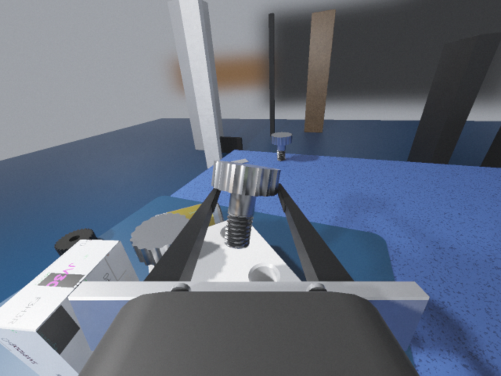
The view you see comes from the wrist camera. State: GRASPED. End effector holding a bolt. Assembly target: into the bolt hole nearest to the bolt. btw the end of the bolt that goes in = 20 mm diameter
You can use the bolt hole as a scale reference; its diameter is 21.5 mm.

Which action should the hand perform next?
Tilt the bolt's rear end 12° left and 19° to the near side, pivoting on its leading end. Shift the bolt 19 mm right and 8 mm to the near side. Then guide it straight in.
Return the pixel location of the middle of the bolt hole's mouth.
[264, 275]
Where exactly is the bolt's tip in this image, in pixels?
[236, 243]
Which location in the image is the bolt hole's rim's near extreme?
[265, 287]
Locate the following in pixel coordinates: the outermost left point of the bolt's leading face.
[224, 242]
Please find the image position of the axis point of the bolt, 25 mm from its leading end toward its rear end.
[241, 212]
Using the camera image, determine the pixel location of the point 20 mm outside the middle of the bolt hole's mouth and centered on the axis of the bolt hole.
[263, 257]
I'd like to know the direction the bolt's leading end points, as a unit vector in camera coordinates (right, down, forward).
[-0.14, 0.98, 0.15]
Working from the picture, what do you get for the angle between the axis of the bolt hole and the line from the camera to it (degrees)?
39
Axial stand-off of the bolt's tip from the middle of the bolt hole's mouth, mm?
28 mm
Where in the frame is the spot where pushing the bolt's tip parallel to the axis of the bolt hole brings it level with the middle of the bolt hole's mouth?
[239, 268]
